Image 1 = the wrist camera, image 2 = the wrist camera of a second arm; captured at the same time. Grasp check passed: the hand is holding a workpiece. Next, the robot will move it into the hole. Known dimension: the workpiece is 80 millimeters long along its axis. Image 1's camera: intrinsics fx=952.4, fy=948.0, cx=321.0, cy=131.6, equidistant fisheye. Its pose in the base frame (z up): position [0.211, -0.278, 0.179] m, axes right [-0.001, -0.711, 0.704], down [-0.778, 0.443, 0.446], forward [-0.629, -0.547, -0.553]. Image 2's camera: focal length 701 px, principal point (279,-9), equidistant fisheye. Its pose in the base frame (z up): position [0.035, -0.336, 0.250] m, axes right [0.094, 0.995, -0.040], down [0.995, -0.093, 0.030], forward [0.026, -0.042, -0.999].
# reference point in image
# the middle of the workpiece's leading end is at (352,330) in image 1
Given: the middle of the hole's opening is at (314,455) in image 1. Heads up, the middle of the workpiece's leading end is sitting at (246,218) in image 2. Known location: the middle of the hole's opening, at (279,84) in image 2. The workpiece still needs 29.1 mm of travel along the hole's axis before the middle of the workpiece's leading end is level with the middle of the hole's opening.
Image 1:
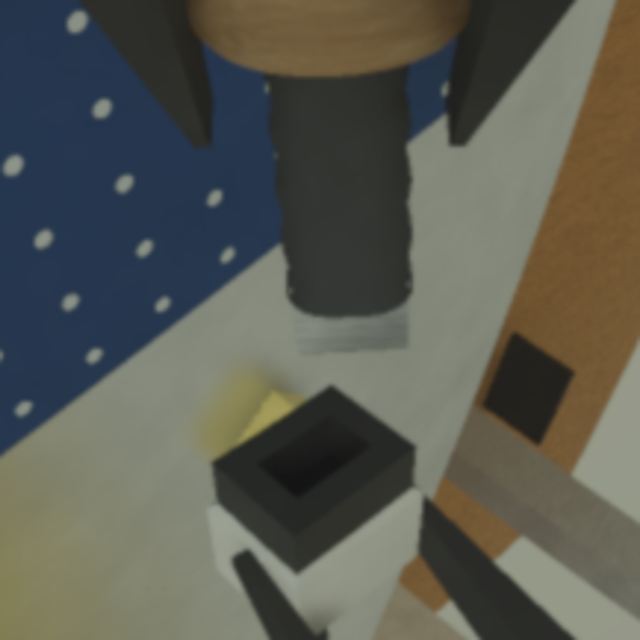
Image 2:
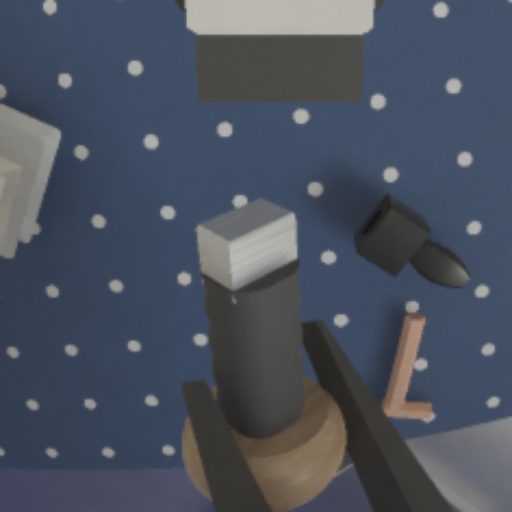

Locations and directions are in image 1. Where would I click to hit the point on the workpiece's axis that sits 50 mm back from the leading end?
(336,66)

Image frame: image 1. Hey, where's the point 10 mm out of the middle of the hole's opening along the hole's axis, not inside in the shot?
(313,419)

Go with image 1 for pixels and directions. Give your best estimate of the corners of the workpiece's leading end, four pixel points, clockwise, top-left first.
(301,312), (402,307), (405,349), (300,354)

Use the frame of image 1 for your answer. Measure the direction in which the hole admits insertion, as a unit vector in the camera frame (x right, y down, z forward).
[0.01, 0.86, 0.51]

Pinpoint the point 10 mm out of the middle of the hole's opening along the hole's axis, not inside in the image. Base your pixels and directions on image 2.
(279,131)

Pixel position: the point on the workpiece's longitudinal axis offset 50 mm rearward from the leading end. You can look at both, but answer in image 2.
(260,392)

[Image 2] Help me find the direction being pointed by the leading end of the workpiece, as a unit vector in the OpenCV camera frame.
[-0.05, -0.98, -0.17]

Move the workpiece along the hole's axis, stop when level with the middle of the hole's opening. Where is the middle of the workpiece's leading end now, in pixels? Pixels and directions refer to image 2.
(244,87)

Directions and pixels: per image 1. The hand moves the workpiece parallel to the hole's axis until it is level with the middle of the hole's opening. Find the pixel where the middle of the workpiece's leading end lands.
(350,442)

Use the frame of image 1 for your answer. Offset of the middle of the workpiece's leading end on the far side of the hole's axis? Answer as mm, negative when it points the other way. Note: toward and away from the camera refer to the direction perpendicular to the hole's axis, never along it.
+3.2

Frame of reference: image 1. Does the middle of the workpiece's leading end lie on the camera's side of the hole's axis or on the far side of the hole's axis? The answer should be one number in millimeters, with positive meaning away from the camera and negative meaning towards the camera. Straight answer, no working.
+3.2

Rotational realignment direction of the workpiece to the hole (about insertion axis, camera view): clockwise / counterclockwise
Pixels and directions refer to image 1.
counterclockwise

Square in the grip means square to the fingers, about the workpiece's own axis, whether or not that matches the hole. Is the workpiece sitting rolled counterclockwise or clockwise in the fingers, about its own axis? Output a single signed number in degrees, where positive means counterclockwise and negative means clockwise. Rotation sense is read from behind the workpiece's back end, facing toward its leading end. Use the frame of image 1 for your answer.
0

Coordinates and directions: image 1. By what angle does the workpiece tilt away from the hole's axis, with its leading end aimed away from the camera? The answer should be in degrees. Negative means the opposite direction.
+1

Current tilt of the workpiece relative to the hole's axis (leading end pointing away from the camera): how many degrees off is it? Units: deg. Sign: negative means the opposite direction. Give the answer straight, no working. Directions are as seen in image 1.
+1

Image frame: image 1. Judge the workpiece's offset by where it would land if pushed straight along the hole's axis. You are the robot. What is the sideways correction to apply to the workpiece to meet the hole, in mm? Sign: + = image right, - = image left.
-6.8 mm

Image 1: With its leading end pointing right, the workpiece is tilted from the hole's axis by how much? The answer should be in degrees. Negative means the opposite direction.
+3

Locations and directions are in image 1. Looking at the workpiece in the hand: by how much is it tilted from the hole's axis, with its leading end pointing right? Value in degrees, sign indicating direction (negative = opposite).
+3

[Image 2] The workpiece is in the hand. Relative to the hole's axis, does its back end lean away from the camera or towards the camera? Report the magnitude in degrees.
Away, 1°

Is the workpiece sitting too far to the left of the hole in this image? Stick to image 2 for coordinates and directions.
Yes
